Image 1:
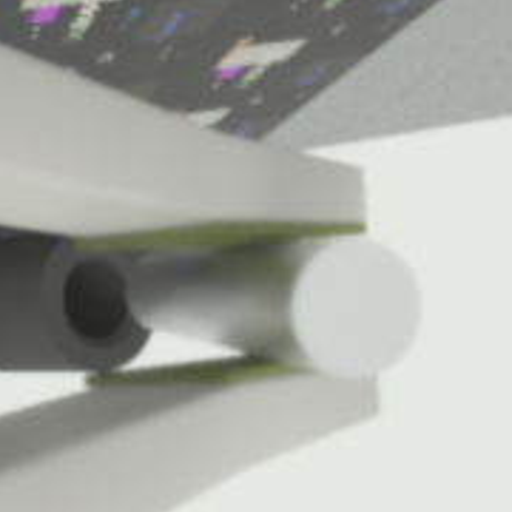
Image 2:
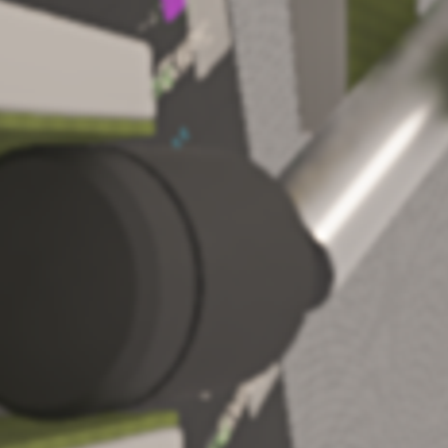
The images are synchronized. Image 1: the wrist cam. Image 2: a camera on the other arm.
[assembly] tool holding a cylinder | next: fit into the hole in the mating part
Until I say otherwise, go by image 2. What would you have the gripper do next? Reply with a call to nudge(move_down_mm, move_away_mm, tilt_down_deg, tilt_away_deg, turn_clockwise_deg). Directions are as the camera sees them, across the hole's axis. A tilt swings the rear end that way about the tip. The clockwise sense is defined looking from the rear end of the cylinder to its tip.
nudge(0.0, -0.4, 28, 3, 0)
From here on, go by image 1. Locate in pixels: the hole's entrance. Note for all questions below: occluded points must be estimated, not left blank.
x=101, y=298
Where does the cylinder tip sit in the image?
x=168, y=290
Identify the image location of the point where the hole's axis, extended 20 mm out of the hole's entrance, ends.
x=201, y=291
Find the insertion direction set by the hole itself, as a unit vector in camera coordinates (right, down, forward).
[-0.74, 0.03, 0.67]
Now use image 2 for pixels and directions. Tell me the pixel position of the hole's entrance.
x=205, y=270
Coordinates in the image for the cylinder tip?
x=279, y=263
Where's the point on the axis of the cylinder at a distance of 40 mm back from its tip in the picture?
x=437, y=72
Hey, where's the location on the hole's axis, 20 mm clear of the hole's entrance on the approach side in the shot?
x=315, y=261
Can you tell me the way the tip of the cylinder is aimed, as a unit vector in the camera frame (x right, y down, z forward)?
[-0.50, 0.52, -0.69]
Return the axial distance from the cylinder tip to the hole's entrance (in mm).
14 mm
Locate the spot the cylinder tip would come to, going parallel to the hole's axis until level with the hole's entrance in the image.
x=200, y=269
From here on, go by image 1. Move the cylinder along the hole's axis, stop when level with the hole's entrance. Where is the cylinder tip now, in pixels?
x=101, y=295
